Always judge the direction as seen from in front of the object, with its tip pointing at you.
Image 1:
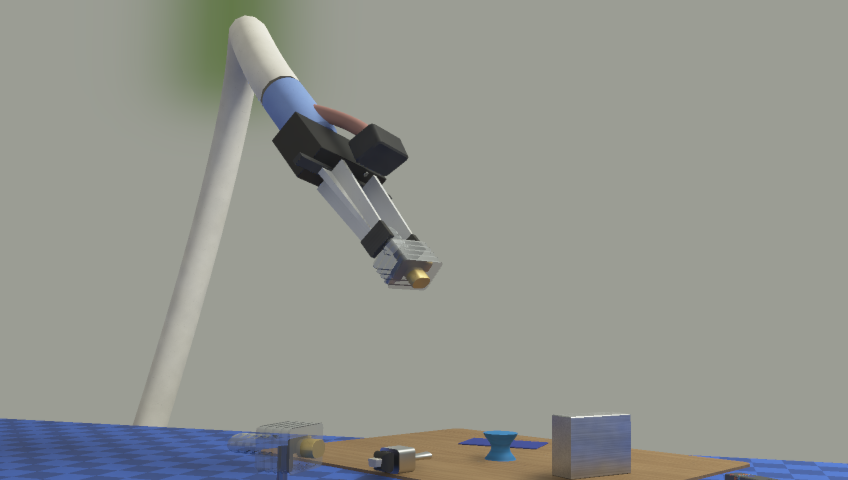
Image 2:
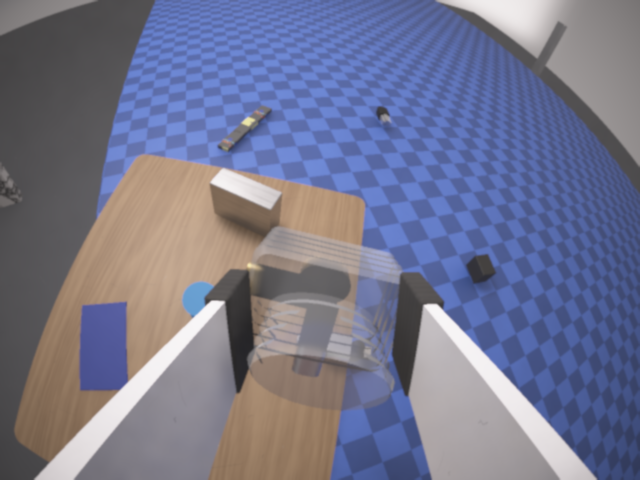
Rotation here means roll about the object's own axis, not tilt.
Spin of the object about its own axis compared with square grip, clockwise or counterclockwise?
counterclockwise
